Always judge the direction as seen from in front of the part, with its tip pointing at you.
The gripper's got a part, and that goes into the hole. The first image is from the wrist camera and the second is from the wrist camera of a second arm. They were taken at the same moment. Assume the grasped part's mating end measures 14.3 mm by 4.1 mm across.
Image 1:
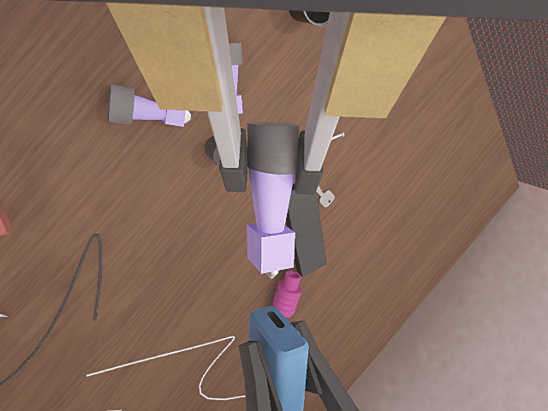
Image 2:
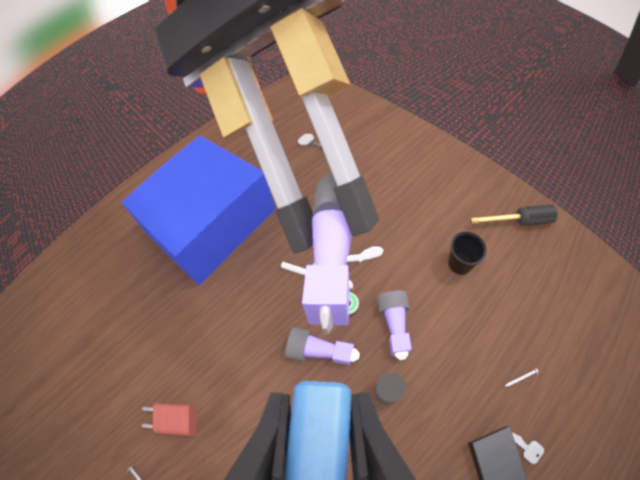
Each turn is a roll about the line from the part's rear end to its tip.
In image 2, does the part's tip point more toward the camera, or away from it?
toward

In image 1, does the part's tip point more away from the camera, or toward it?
away

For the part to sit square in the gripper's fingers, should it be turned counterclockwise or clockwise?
counterclockwise
